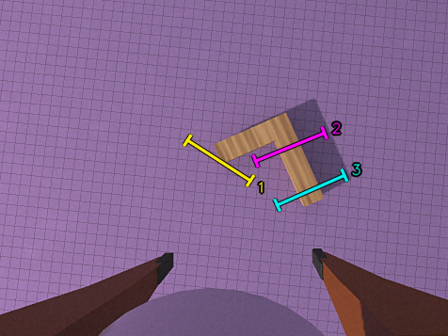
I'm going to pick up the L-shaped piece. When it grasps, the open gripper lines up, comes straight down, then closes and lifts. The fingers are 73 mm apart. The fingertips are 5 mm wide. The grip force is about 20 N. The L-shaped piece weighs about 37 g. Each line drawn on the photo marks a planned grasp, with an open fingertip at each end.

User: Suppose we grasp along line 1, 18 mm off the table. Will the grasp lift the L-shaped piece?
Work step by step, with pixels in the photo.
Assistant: Open fingertips: (187, 140) and (250, 180)
Way in: clear.
The fingers overlap it by 2 mm from their tips.
They meet a corner or a slope.
That's too steep for friction to hold.
Answer: No.
